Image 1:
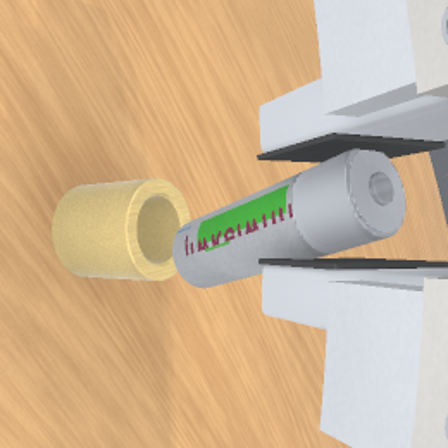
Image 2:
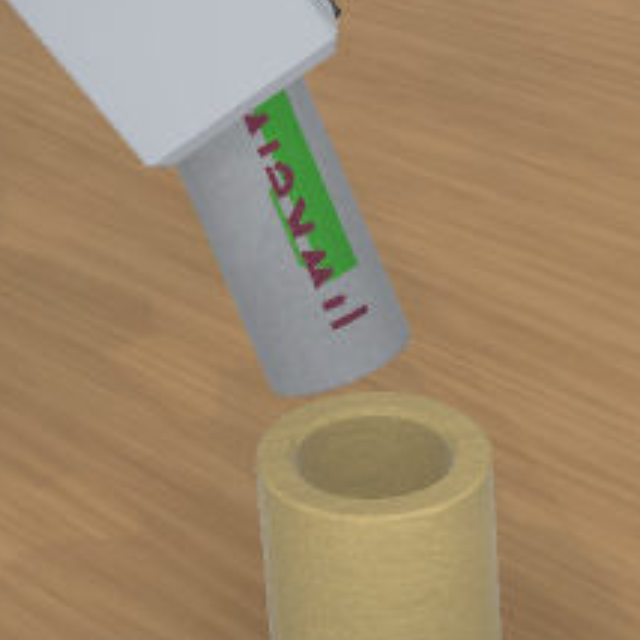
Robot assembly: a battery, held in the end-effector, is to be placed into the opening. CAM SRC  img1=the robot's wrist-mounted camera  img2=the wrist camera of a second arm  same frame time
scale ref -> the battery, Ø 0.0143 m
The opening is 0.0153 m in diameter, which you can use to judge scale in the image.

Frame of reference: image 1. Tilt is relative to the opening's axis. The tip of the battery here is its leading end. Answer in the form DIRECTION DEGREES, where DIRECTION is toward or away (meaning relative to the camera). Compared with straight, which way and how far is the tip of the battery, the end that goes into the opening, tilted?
away 18

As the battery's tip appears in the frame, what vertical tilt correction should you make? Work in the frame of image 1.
Tip tilted up

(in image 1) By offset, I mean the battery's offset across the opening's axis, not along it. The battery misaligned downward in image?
Yes

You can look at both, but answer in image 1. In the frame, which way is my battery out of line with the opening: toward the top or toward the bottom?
bottom

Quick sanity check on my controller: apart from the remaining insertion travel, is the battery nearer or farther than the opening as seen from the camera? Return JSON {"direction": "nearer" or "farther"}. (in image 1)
{"direction": "nearer"}

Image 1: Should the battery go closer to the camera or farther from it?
Farther

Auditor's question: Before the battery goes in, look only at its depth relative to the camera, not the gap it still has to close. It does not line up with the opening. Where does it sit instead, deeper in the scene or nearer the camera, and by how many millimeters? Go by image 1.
Nearer the camera, 2.6 mm
